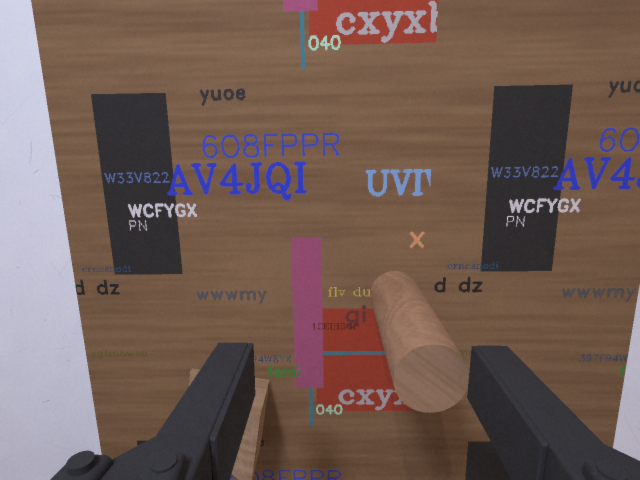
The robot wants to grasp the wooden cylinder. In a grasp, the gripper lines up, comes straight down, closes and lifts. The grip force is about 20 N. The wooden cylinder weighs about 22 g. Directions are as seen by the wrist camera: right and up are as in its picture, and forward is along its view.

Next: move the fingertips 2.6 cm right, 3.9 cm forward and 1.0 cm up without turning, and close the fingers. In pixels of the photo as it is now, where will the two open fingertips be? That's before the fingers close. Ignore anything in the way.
[333, 314] and [498, 316]

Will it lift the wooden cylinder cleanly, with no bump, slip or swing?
Yes.
